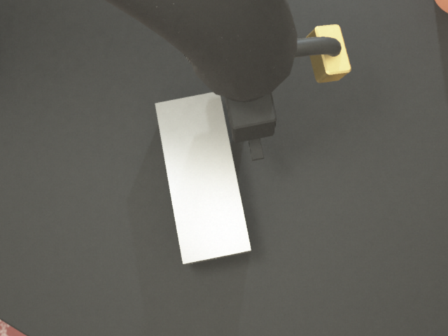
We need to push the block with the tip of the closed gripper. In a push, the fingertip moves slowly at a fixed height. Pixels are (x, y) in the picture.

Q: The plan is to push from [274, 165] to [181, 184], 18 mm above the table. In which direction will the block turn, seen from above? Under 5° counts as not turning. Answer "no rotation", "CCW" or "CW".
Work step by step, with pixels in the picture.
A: In the picture, it goes mostly left.
The center of mass is at [203, 178].
The push's line passes through the center of mass.
Pushing left, through the center of mass, slides it with almost no turn.
Answer: no rotation
